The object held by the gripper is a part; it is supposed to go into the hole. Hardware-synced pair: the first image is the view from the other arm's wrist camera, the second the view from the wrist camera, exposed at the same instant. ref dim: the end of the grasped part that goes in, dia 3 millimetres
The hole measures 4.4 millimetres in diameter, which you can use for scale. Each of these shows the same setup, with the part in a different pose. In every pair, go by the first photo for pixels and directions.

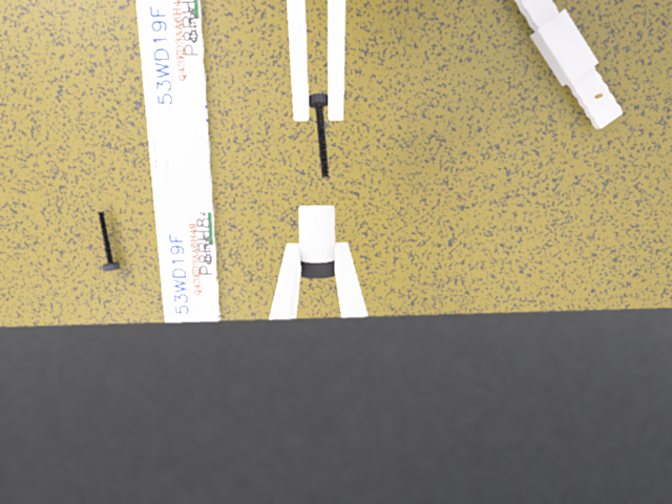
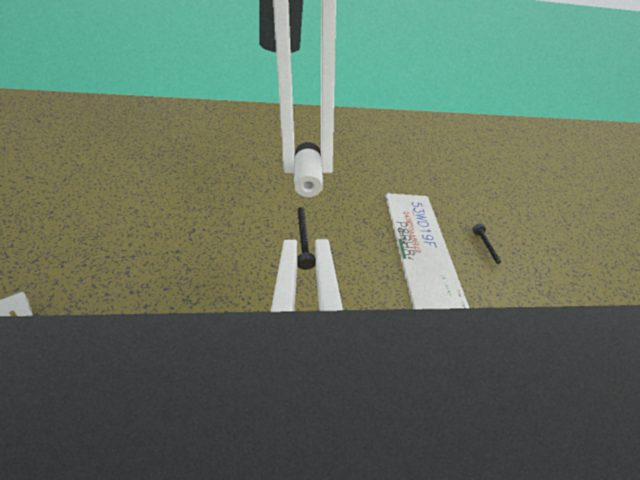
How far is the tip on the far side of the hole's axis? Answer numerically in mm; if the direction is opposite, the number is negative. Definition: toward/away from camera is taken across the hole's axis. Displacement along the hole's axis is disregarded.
3.7
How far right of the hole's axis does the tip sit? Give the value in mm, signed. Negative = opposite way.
3.2
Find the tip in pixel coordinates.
[325, 177]
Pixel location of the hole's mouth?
[316, 206]
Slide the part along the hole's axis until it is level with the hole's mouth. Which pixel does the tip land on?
[326, 205]
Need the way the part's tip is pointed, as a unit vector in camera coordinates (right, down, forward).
[0.09, 0.99, 0.06]

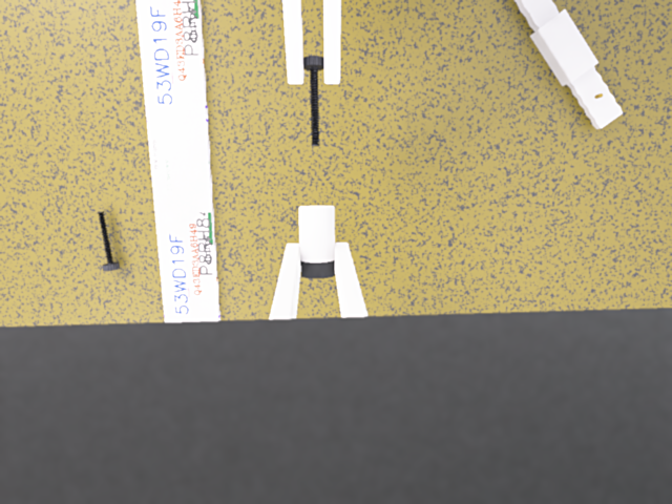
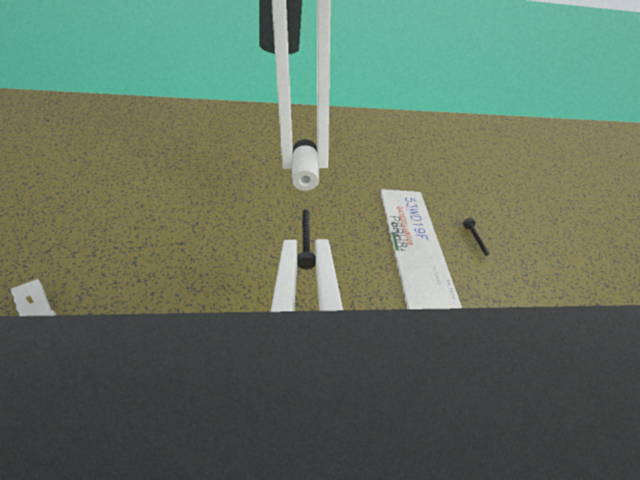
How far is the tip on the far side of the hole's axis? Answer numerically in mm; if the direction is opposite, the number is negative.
0.0
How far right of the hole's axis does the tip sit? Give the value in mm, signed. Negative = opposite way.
0.0
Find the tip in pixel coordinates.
[315, 146]
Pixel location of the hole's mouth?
[316, 206]
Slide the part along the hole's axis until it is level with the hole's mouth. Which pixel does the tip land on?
[316, 206]
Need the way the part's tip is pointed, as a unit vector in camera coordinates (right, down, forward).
[0.01, 0.99, 0.13]
